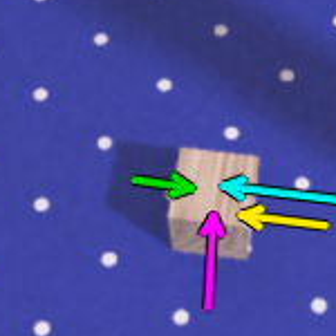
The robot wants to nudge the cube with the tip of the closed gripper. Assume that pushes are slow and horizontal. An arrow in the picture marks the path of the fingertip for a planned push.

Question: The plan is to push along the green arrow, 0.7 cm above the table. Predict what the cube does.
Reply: It slides, and turns clockwise by about 20° (seen from above).
